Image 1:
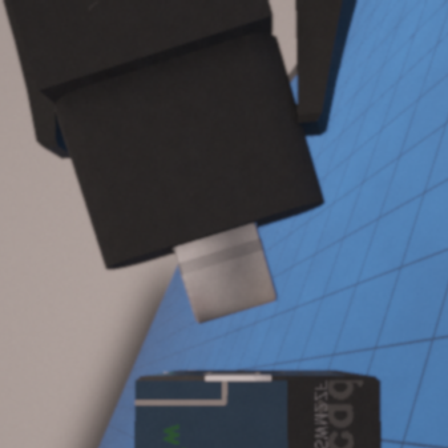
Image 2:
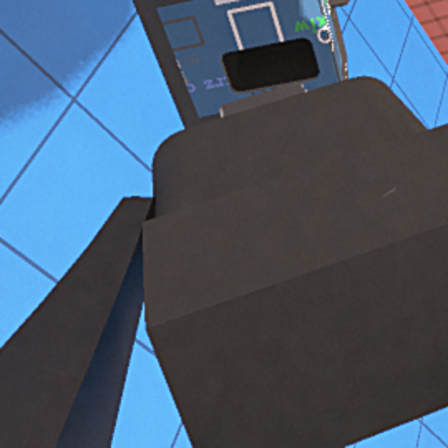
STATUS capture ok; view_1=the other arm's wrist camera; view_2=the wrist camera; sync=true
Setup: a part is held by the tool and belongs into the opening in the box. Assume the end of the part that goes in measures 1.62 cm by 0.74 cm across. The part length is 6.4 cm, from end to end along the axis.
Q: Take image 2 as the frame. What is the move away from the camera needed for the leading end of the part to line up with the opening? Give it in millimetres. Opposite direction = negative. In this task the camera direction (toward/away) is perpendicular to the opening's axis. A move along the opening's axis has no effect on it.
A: -3

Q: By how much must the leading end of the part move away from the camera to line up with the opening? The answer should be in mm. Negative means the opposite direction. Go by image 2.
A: -3

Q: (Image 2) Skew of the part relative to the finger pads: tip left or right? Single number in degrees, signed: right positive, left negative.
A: -15

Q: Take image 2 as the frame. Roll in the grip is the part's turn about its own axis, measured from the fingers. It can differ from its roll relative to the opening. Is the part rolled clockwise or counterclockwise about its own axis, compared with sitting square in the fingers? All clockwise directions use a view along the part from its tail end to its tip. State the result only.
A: counterclockwise

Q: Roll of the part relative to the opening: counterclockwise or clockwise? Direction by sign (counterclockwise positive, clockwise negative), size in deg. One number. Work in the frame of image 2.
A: -2

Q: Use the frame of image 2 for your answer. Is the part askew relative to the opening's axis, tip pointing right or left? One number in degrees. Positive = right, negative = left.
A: -13

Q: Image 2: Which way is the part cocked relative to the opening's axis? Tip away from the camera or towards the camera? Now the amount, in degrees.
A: away, 13°

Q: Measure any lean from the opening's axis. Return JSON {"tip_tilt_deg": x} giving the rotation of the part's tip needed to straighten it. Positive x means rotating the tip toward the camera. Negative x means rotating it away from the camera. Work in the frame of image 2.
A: {"tip_tilt_deg": 13}
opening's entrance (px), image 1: [232, 372]
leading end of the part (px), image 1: [238, 311]
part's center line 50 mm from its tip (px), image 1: [160, 54]
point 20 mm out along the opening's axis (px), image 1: [233, 265]
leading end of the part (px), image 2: [264, 109]
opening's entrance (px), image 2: [270, 66]
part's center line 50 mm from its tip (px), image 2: [334, 269]
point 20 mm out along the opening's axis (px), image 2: [262, 125]
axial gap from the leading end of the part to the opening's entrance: 12 mm
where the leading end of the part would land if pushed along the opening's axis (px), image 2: [268, 76]
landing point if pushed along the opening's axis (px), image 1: [238, 371]

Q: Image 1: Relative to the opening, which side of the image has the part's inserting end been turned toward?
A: Right

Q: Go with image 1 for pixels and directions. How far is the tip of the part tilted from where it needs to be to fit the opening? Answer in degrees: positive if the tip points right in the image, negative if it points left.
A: +17°
